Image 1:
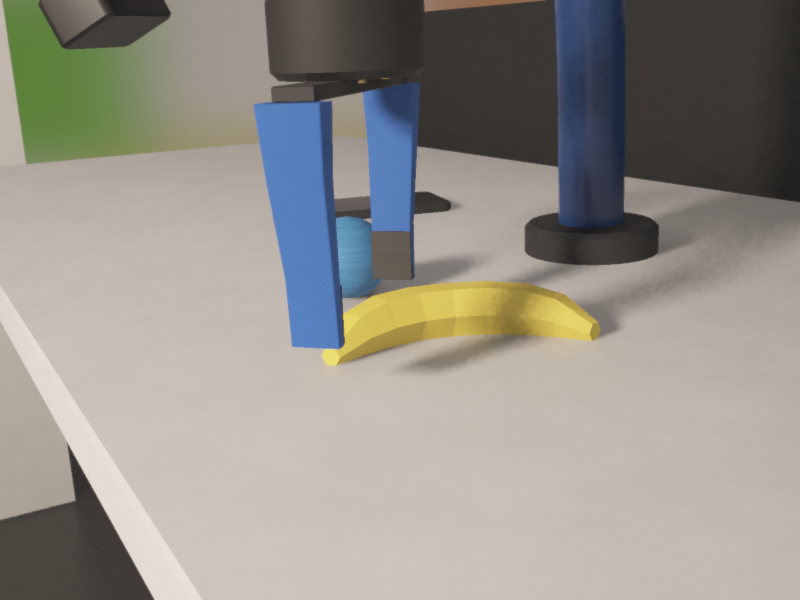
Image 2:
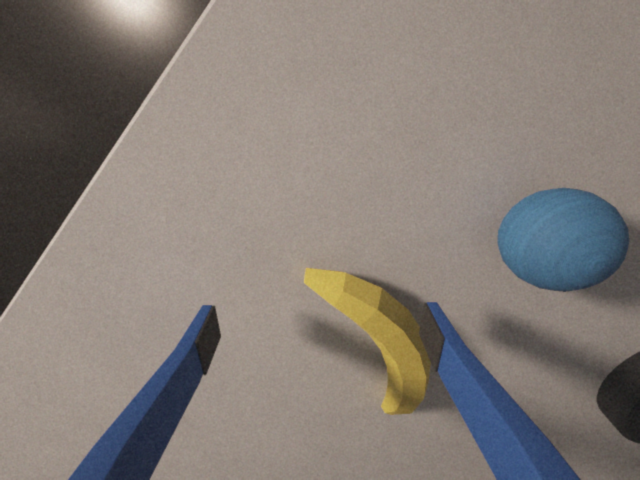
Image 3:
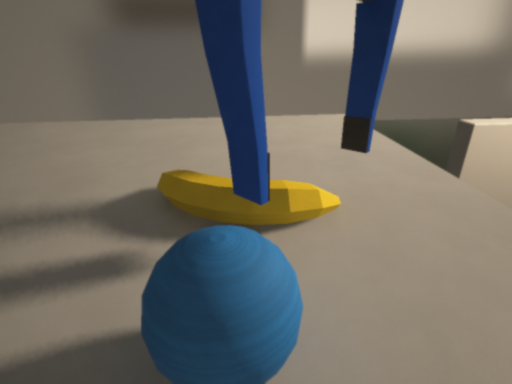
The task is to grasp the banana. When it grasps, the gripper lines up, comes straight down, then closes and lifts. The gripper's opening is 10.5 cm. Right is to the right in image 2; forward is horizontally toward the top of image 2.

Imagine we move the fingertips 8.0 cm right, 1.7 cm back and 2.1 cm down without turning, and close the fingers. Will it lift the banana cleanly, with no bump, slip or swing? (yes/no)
no

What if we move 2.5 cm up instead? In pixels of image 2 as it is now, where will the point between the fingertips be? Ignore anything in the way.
(320, 357)
